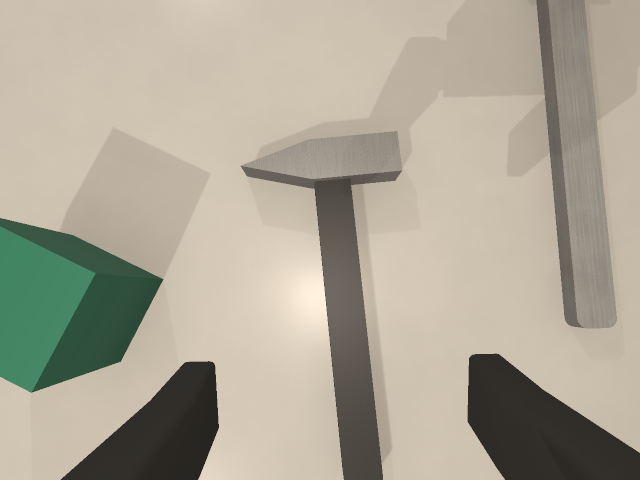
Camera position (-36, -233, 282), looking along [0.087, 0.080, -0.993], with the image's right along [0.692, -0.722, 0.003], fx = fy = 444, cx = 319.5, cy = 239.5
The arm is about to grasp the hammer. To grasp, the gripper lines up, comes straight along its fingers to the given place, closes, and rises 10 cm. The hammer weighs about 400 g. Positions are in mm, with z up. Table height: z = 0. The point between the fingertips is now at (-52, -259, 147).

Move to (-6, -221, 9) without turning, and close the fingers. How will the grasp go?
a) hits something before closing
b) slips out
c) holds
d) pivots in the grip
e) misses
c
